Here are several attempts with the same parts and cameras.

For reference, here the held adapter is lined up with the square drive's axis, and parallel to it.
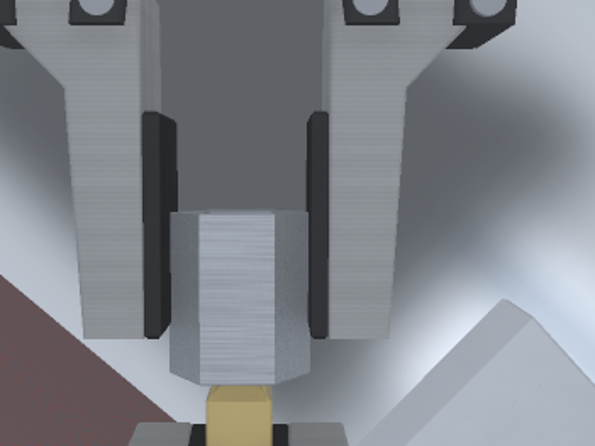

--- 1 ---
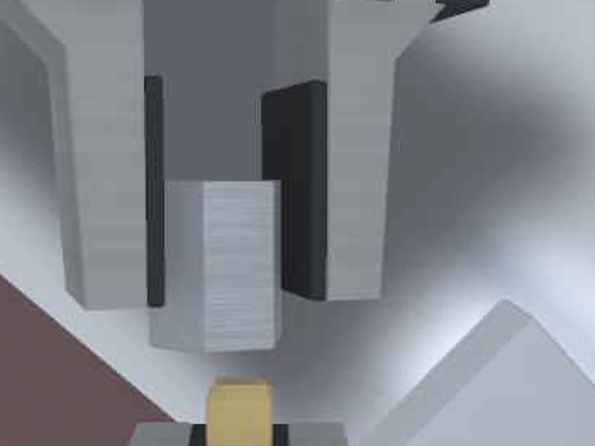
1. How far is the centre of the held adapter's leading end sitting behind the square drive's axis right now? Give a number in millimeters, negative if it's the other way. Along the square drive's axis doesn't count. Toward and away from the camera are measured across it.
1.5
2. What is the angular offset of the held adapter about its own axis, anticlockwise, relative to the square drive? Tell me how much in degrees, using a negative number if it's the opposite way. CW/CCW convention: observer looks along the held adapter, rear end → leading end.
24
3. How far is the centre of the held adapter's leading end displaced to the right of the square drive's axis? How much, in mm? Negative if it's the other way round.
-3.3
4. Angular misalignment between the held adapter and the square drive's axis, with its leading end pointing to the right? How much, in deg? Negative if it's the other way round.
0

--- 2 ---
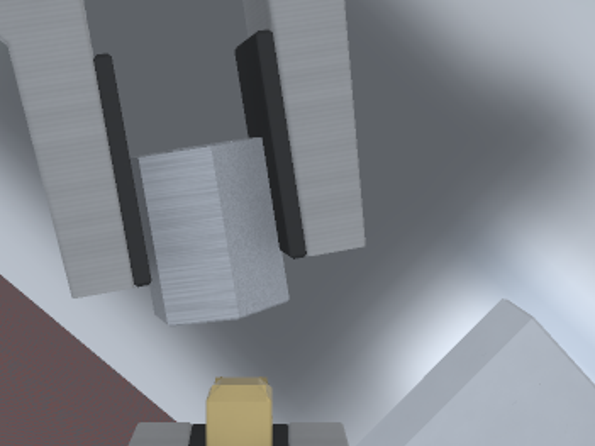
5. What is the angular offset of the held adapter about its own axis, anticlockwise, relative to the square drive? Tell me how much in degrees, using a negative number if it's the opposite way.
-13
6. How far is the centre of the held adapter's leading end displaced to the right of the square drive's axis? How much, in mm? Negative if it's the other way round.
-2.7
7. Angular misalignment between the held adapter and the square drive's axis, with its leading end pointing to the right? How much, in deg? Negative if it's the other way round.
9

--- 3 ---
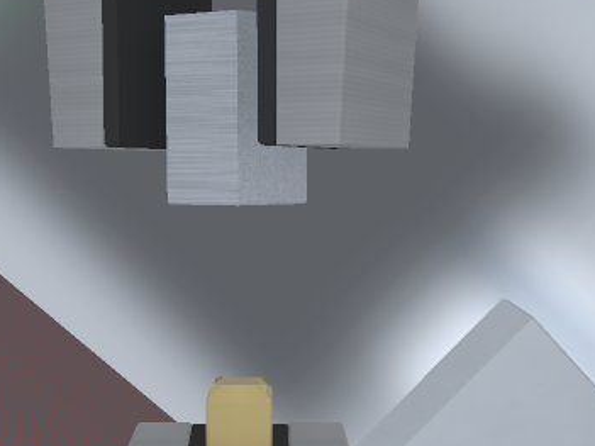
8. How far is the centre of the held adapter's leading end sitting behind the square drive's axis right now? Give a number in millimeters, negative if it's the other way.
-11.0
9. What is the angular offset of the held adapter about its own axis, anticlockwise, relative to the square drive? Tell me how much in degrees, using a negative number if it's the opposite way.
-27
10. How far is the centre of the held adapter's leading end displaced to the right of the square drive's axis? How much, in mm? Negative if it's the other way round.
-0.4
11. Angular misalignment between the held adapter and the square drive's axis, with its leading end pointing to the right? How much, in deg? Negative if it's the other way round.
0

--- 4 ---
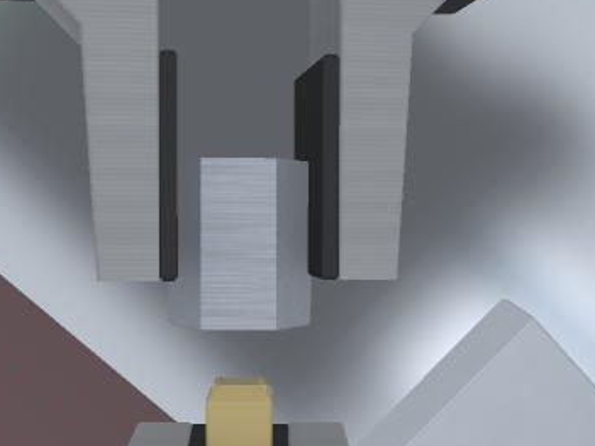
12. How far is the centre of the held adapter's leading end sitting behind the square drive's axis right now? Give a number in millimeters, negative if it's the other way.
0.0
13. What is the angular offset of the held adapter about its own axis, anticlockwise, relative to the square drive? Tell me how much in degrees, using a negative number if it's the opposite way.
1
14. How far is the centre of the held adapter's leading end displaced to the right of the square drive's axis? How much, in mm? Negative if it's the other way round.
0.0
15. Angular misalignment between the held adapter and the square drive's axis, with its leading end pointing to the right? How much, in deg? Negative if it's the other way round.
0

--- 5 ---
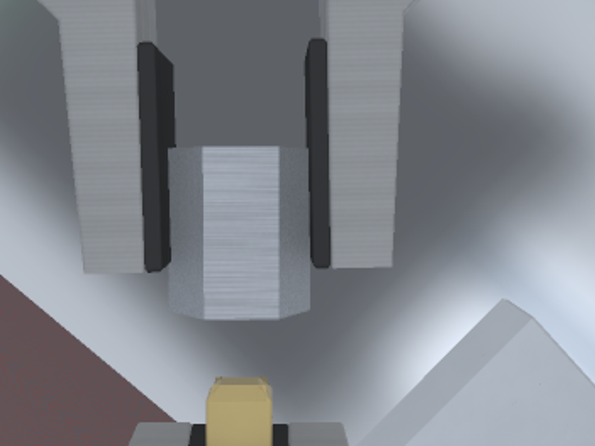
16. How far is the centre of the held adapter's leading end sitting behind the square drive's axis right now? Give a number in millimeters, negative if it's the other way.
0.2
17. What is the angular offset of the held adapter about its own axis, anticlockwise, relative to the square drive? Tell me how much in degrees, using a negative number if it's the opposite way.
4
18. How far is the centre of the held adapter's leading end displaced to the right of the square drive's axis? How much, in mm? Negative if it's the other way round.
0.0
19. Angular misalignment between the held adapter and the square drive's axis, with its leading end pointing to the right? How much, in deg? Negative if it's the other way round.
0

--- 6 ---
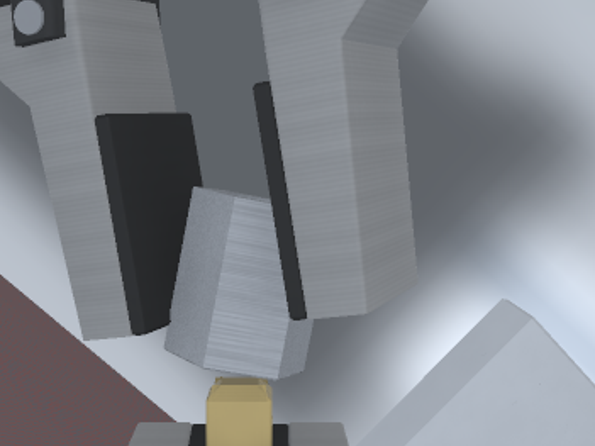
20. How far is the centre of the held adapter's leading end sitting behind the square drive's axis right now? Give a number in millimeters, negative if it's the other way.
-2.1
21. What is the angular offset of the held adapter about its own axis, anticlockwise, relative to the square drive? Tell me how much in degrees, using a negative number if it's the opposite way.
8
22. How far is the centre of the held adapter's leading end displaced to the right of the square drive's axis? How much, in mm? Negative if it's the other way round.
-0.9
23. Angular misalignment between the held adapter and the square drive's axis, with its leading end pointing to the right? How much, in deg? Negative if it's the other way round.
-11

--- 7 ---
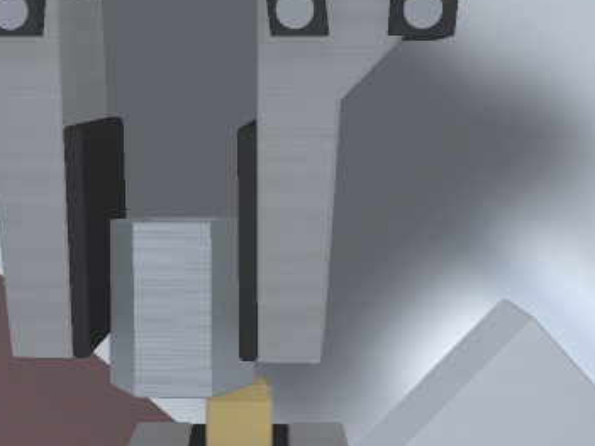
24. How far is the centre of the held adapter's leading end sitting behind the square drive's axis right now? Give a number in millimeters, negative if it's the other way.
-2.8
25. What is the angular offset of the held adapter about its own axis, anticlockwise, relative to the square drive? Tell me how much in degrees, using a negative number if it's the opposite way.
-2
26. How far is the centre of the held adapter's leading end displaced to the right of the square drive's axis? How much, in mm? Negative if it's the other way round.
-8.5
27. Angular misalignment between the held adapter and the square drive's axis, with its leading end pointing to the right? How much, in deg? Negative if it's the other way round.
0
